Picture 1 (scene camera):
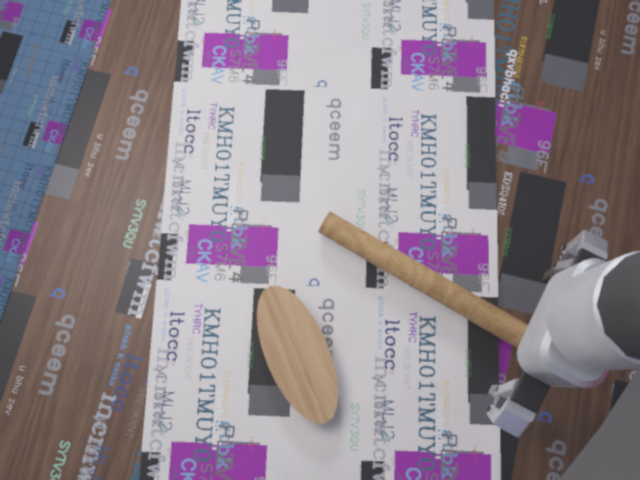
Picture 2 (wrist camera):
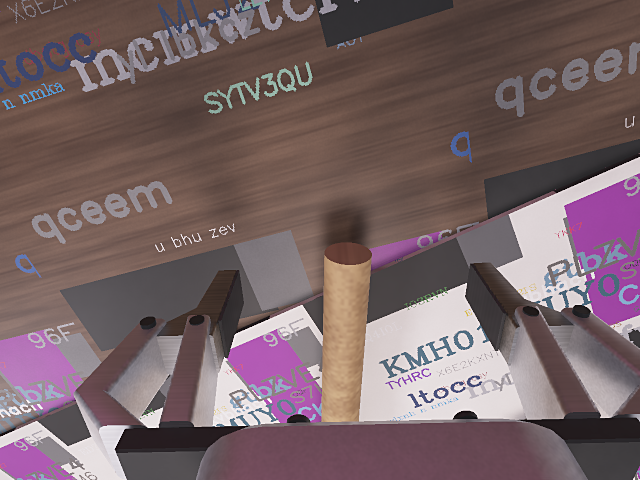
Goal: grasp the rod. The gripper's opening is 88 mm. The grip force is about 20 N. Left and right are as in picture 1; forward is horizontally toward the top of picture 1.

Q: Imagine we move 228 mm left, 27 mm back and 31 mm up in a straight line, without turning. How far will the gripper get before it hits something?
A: All the way
